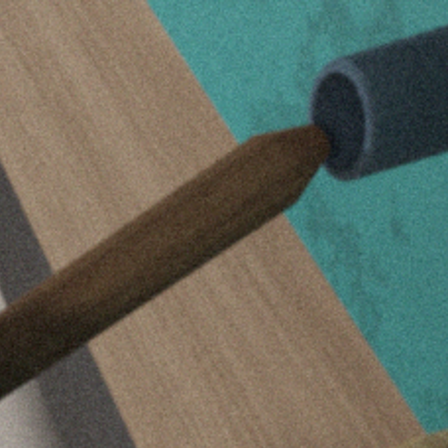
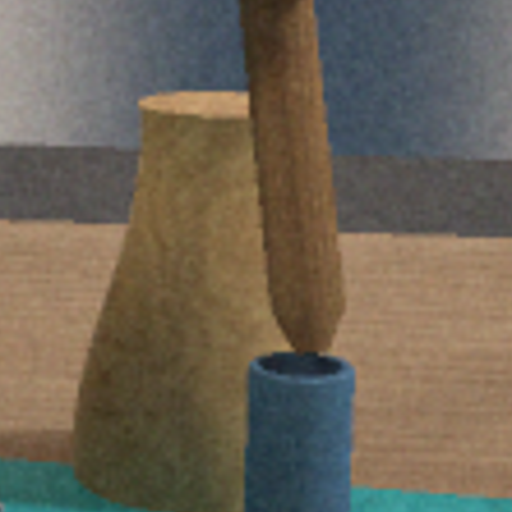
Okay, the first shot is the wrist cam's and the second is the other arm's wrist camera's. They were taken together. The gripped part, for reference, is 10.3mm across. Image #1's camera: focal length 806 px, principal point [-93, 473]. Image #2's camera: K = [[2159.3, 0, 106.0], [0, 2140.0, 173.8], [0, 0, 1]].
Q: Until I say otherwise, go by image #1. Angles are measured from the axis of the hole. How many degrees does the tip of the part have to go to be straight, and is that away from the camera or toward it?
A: 6°, away from the camera
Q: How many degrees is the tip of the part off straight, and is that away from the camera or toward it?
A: 6°, toward the camera
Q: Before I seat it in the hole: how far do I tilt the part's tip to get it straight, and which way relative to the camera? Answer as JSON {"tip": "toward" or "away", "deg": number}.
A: {"tip": "away", "deg": 6}
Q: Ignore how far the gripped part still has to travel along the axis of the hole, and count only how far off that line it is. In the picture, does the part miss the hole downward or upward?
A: It misses downward in the picture.
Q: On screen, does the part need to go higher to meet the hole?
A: Yes
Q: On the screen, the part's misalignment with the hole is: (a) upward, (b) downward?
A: (b) downward
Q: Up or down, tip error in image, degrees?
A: Up 19°
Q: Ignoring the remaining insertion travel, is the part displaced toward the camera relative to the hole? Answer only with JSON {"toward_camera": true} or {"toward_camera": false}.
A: {"toward_camera": false}
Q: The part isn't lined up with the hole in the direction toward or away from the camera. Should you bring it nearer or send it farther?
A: Nearer
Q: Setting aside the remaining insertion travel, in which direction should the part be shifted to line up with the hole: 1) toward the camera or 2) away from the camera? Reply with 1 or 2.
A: 1
